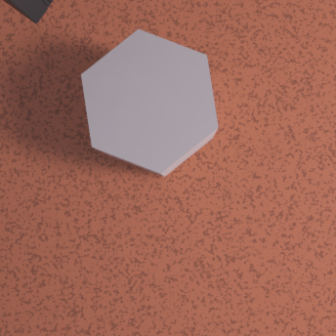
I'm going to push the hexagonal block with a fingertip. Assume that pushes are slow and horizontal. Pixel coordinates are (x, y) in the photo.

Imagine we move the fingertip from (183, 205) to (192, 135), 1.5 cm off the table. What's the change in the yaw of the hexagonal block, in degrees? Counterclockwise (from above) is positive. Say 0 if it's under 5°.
26
